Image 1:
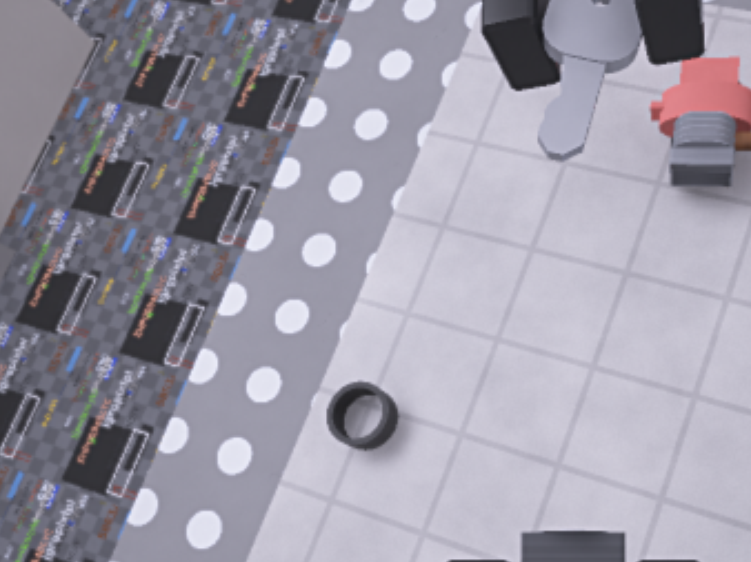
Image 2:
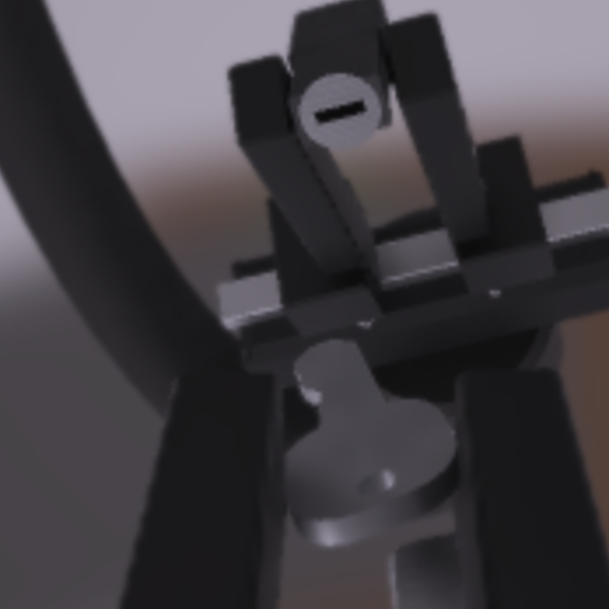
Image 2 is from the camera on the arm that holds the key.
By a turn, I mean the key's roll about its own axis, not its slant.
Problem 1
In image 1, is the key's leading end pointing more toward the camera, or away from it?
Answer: Toward

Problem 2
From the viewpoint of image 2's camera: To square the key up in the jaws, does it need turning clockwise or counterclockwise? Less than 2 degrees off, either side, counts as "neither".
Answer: Clockwise

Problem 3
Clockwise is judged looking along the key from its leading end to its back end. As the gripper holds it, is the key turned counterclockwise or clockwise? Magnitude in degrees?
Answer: 17 degrees clockwise

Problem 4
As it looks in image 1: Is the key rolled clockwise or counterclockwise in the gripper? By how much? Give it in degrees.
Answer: 17 degrees clockwise

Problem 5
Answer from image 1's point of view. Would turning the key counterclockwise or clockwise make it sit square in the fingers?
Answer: Counterclockwise
